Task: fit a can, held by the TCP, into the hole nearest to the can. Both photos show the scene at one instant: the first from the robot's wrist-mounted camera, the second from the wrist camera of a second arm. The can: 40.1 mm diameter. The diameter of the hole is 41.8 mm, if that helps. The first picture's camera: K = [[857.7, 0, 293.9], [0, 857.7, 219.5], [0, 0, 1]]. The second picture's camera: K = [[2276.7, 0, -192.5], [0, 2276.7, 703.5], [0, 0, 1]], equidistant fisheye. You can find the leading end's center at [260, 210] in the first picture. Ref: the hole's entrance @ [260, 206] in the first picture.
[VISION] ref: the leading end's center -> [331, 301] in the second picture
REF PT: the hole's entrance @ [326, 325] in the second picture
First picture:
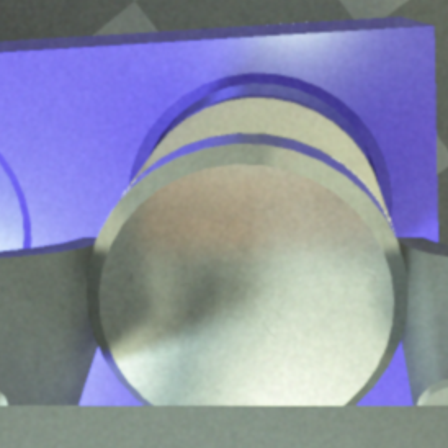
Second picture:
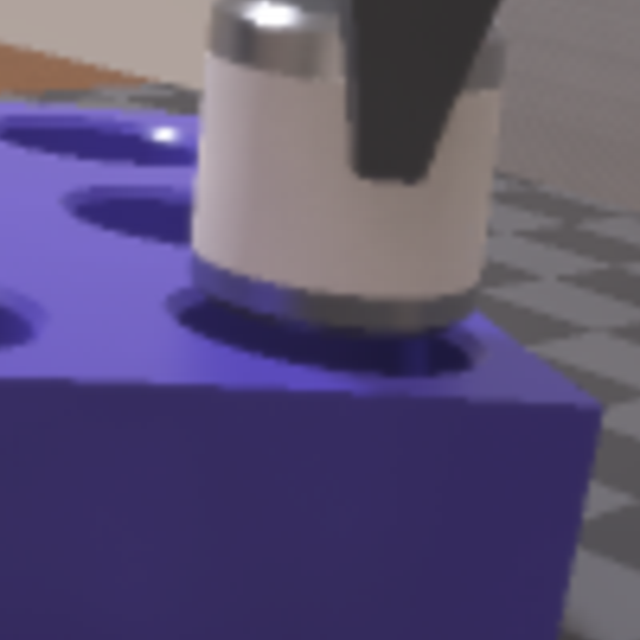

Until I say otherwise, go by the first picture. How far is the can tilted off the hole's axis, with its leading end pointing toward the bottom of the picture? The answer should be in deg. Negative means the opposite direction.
-2
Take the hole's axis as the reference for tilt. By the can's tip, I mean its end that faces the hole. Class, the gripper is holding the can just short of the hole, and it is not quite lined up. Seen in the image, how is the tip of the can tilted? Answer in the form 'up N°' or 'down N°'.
up 2°
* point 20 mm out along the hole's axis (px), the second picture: [346, 185]
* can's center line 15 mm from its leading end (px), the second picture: [342, 196]
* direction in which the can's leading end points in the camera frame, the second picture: [-0.03, 0.90, 0.43]
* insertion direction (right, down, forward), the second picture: [-0.07, 0.90, 0.43]
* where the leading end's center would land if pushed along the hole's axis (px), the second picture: [327, 326]
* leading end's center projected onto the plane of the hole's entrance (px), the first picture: [260, 205]
